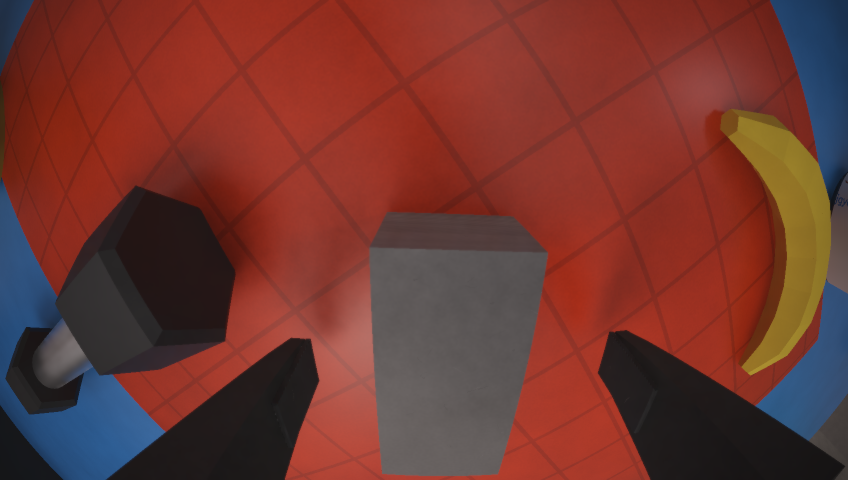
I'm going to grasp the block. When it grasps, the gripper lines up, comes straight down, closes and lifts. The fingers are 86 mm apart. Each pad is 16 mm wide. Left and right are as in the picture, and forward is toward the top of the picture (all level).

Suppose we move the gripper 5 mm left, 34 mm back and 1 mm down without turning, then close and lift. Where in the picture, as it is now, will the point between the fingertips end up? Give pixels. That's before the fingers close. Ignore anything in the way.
[442, 437]

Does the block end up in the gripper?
Yes.
